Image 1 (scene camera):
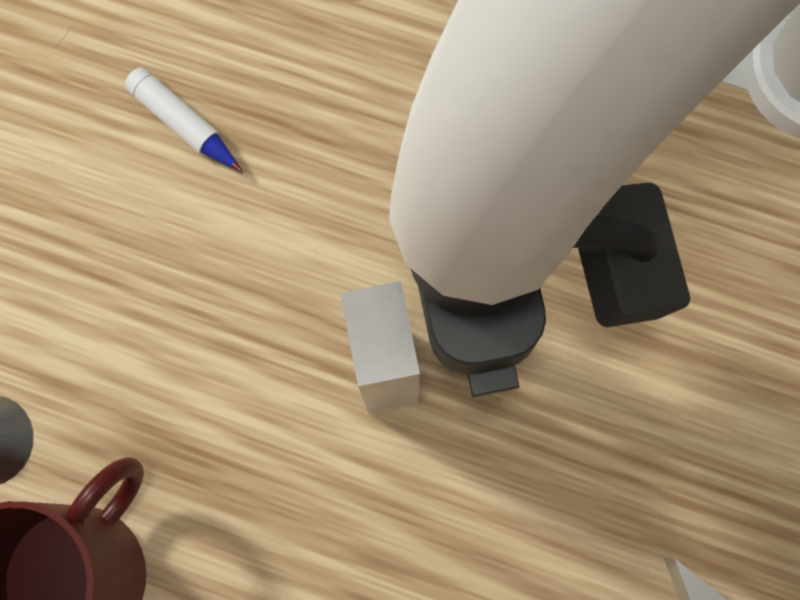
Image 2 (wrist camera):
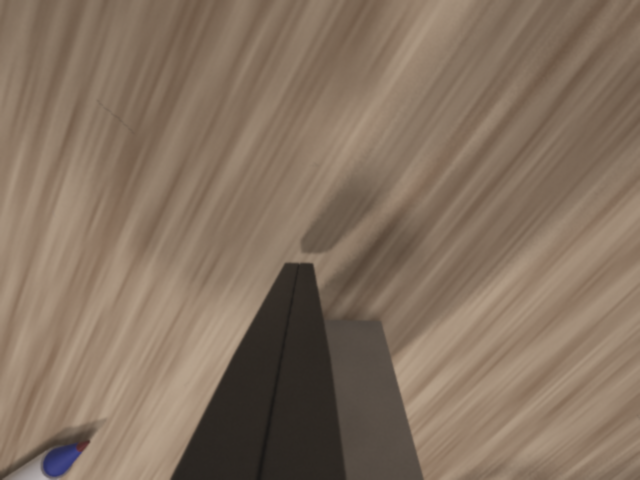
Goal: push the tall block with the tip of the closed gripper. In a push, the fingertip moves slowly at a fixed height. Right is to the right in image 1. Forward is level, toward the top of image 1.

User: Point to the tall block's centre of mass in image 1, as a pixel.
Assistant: (383, 353)
